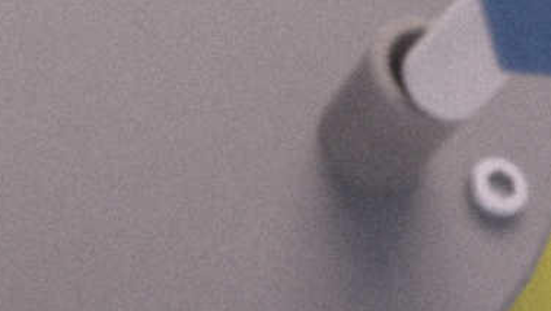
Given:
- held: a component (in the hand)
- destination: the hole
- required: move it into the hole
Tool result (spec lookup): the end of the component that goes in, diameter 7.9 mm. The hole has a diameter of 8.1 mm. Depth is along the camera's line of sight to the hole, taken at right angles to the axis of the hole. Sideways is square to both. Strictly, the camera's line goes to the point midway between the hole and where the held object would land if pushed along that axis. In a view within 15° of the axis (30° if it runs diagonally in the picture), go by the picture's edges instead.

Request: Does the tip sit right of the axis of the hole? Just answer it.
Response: yes

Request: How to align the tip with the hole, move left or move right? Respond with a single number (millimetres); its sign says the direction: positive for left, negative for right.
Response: +2

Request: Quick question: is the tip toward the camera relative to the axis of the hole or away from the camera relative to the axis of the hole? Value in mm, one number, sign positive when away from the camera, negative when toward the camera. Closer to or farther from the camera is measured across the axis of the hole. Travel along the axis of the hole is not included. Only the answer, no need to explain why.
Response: -2

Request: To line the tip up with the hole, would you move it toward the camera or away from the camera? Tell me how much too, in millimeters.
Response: away, 2 mm

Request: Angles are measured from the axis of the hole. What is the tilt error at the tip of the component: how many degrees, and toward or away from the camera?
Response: 2° toward the camera

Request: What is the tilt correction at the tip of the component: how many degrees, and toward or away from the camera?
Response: 2° away from the camera

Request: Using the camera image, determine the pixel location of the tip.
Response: [443, 81]

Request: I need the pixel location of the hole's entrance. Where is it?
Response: [429, 67]

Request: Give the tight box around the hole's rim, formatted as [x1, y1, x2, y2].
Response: [388, 29, 469, 106]

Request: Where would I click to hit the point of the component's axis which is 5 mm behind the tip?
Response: [469, 53]

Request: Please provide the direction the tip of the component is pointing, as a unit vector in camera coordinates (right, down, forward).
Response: [-0.50, 0.52, 0.69]

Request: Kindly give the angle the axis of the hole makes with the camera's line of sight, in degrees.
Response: 38°

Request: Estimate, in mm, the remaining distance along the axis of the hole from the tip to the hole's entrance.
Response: 3 mm

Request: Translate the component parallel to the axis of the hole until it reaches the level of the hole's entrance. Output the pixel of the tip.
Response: [432, 94]

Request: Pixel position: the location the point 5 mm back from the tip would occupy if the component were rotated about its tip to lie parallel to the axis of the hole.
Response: [466, 53]
